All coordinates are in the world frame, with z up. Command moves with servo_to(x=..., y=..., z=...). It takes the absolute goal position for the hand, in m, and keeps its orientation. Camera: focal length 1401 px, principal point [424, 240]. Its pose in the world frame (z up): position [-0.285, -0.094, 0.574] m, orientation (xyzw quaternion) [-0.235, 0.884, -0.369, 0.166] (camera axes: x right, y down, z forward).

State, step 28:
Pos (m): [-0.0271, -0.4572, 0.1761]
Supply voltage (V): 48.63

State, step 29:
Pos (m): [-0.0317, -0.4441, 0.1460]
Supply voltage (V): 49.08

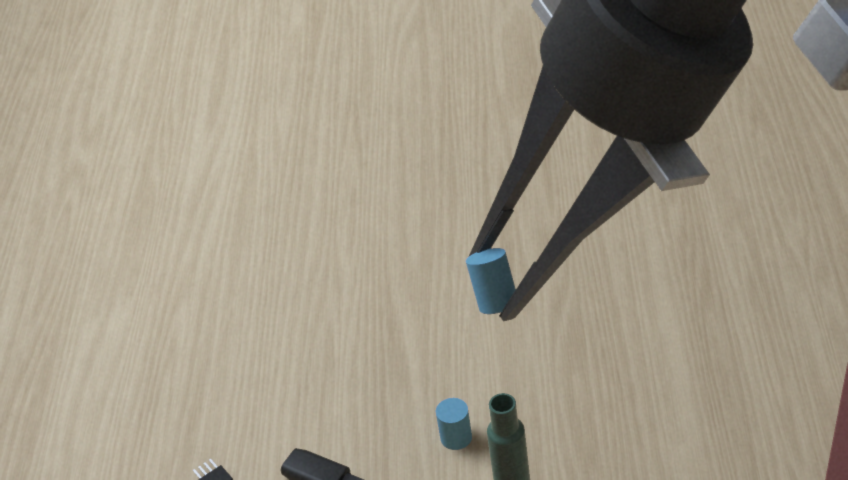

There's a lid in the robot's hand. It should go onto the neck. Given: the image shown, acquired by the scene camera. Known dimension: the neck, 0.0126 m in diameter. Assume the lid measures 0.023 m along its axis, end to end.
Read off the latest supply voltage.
49.08 V

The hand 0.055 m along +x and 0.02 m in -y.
servo_to(x=0.0233, y=-0.4641, z=0.1460)

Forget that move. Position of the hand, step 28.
[-0.0271, -0.4572, 0.1761]

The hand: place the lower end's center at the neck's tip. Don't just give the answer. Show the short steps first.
Now at [-0.0317, -0.4441, 0.1460]
Move by [0.0010, 0.0051, -0.0597]
x: -0.0317 + 0.0010 = -0.0307
y: -0.4441 + 0.0051 = -0.4390
z: 0.1460 - 0.0597 = 0.0863
Answer: servo_to(x=-0.0307, y=-0.4390, z=0.0863)
